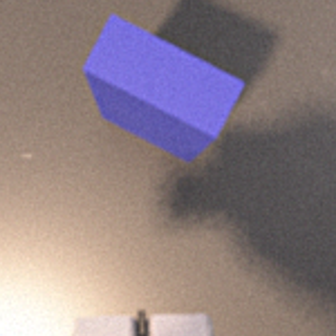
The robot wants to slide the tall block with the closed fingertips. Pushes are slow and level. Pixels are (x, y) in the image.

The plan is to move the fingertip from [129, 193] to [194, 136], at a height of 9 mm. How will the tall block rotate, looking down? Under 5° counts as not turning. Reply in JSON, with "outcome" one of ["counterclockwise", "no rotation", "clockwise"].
{"outcome": "counterclockwise"}
